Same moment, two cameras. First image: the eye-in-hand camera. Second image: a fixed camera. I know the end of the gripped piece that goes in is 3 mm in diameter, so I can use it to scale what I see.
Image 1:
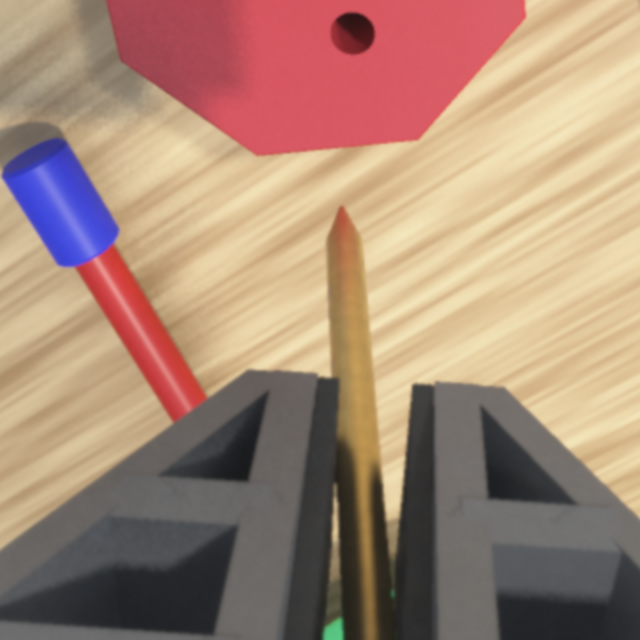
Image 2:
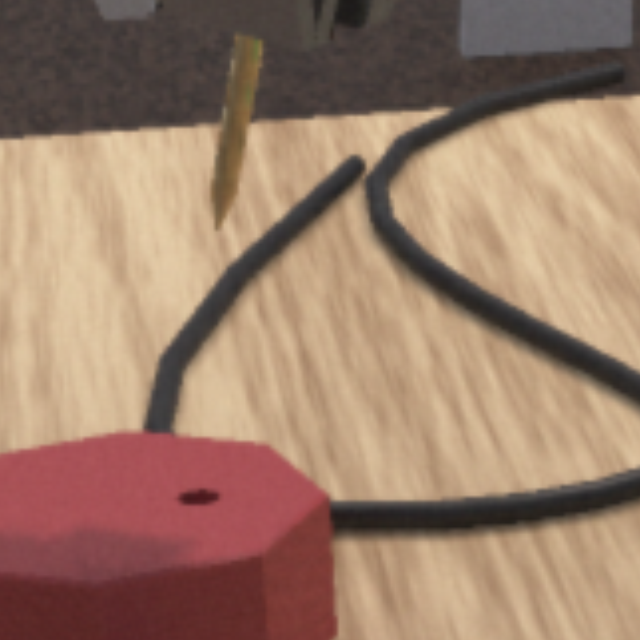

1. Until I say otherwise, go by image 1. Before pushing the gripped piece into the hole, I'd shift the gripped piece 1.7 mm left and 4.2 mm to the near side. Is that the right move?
Not yet. Swing the gripped piece's back end 8° left and 10° to the near side, pivoting on its tip. Then make that move, and push it straight in.
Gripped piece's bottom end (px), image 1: [341, 207]
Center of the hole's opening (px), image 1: [352, 33]
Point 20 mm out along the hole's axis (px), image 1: [338, 105]
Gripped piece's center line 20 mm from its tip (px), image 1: [353, 393]
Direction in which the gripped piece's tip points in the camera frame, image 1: [-0.08, -0.60, 0.80]
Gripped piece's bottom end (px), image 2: [217, 230]
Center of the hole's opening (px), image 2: [198, 497]
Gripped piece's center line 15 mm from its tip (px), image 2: [239, 97]
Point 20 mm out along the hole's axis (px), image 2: [185, 327]
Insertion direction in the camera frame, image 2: [0.02, 0.93, 0.36]
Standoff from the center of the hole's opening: 31.2 mm
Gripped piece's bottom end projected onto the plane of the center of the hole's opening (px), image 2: [237, 499]
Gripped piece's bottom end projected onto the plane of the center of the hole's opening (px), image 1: [362, 72]
